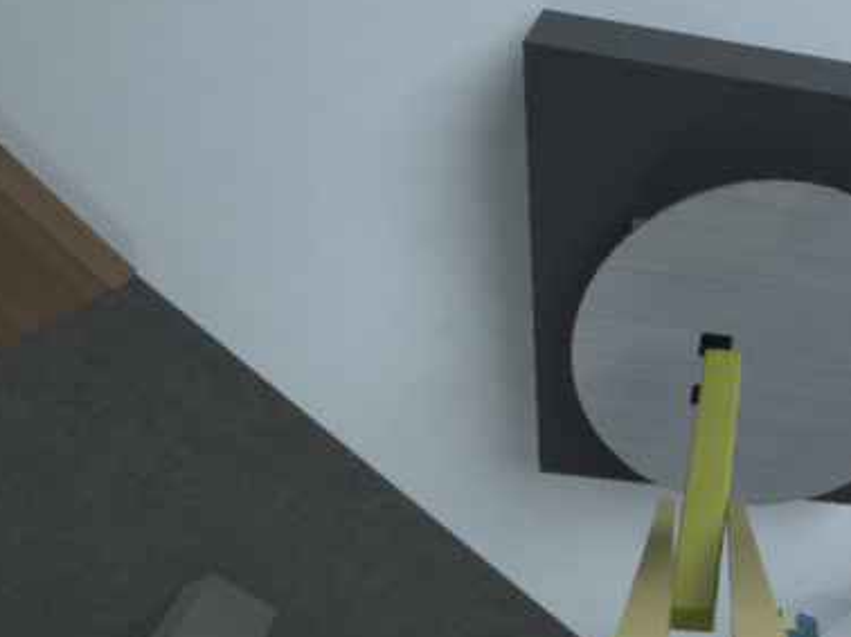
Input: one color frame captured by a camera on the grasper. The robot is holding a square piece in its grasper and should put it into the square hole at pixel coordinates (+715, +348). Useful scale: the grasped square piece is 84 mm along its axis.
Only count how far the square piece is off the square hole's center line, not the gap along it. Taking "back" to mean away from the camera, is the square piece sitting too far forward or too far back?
too far forward
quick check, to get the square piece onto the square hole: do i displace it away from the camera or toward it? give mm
away from the camera, 13.6 mm
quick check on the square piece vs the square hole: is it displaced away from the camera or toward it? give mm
toward the camera, 13.6 mm
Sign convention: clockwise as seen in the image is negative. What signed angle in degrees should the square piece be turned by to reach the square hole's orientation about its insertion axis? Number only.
-8.0
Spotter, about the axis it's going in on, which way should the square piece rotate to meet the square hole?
Clockwise
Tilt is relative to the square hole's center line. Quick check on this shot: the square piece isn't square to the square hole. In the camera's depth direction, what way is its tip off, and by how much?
Toward the camera, 5.4°
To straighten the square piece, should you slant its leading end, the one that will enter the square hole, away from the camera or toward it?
away
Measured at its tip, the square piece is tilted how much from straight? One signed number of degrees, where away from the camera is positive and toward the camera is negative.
-5.4°
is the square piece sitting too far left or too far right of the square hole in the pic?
too far right
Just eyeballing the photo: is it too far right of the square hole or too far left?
It's too far right.
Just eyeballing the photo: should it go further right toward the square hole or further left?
It should go further left.
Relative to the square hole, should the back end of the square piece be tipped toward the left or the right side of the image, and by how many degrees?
Toward the right side, 5.7 degrees
